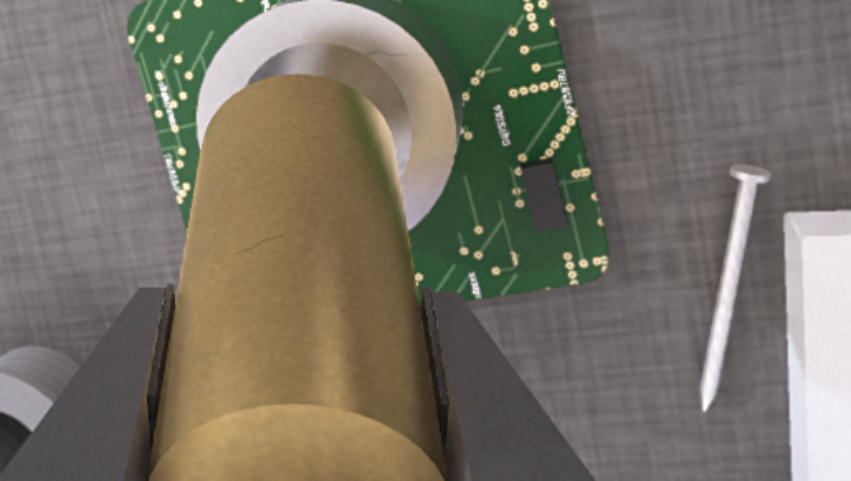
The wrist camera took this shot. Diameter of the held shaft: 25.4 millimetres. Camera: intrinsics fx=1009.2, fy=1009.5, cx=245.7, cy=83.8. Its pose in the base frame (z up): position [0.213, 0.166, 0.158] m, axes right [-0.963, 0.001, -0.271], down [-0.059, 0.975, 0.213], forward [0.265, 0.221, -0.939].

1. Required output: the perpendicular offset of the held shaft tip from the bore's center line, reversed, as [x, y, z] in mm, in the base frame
[0.0, 0.3, 0.0]
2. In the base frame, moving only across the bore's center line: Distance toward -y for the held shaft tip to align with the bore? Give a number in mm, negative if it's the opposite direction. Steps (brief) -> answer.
Move to the right ≈ 0.0 mm, along [-1.00, 0.00, 0.00]
Move toward the bottom of the picture ≈ 0.3 mm, along [0.00, 1.00, 0.00]
y: 0.0 × 0.0 + 0.3 × 1.0 = 0.3 mm
Answer: -0.3
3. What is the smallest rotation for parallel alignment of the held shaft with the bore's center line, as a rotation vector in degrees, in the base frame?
[15, 13, 0]
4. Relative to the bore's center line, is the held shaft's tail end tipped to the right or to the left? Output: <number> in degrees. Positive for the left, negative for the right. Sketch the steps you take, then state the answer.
Tip at [297, 160]
50 mm back along its center line: [296, 469]
If it were straight, that would be at [164, 329]
The difference has a component of 122.7 px to the right
At about 11.35 px/mm, that's 122.7 / 11.35 = 10.8 mm
Its tail end leans asin(10.8 / 50) = 12° that way, so its tip points to the left
Answer: -12
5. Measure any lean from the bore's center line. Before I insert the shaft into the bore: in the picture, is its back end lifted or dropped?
Dropped
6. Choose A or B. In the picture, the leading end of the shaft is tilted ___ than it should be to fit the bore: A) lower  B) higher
B
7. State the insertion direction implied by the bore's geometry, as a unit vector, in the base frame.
[0.00, 0.00, -1.00]
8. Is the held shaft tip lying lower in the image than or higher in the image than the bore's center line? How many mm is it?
Higher, 0.3 mm
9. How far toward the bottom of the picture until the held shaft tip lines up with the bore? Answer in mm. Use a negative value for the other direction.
0.3
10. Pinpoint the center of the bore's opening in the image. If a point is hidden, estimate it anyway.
[321, 130]
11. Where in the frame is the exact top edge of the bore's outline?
[323, 42]
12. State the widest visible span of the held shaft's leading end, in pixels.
194 px
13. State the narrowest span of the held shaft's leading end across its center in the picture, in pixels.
164 px
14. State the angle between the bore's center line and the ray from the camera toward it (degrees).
19°
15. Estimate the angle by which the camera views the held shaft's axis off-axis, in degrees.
32°
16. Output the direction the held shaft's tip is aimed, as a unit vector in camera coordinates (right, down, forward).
[0.05, -0.47, 0.88]
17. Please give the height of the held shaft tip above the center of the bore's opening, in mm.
15.8 mm
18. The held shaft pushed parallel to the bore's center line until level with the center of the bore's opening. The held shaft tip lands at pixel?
[321, 129]
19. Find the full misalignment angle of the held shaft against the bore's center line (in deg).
20°
